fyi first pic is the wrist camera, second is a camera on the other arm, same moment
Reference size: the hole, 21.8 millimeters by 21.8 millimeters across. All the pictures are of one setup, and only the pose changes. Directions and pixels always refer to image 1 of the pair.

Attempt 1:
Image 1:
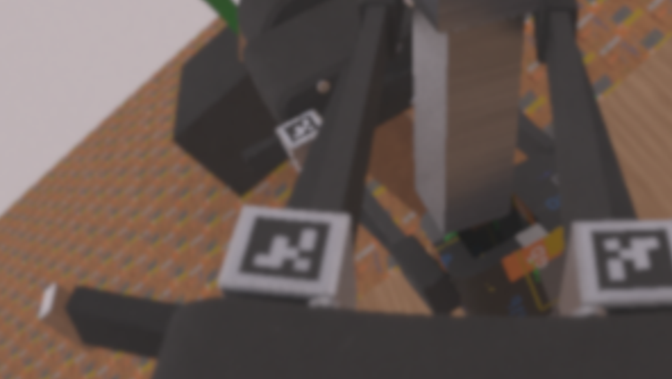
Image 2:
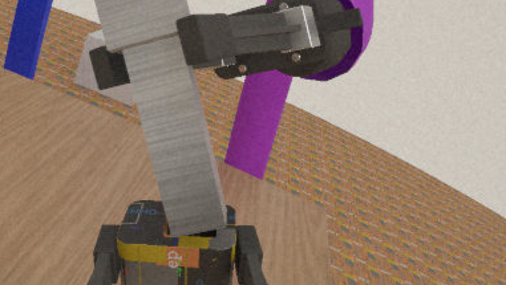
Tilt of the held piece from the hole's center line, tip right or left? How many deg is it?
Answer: Left, 17°

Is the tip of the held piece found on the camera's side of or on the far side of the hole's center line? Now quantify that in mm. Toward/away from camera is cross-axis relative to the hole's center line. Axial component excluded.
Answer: Far side, 8 mm
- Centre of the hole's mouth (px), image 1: (491, 221)

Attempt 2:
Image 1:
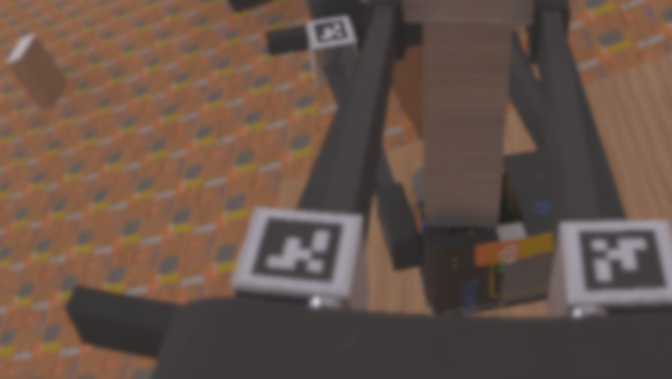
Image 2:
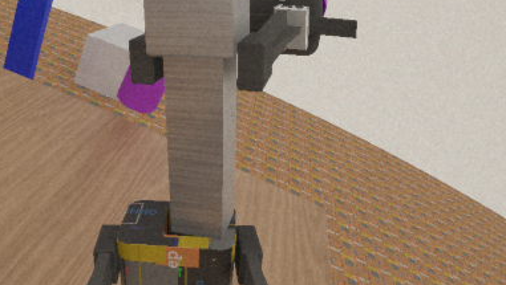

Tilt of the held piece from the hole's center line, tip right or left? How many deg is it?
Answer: Left, 1°

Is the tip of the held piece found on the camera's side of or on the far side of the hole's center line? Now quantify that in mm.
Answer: Camera's side, 1 mm
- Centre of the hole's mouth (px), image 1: (479, 201)

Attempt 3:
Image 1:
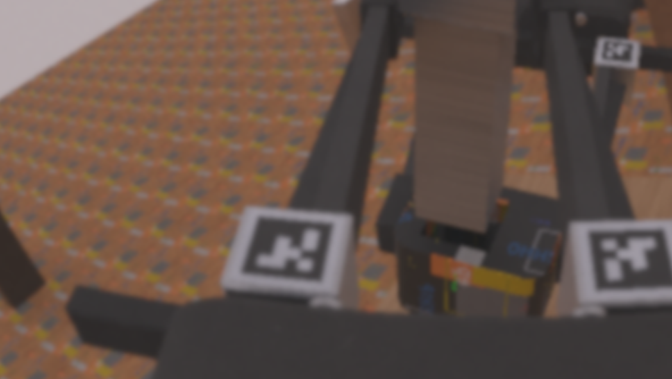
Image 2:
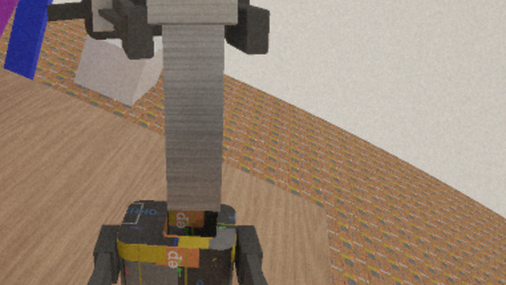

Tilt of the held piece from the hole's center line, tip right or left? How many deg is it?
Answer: Left, 1°

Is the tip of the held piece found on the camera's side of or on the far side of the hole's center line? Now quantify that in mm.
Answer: Camera's side, 2 mm
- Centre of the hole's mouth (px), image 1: (465, 219)
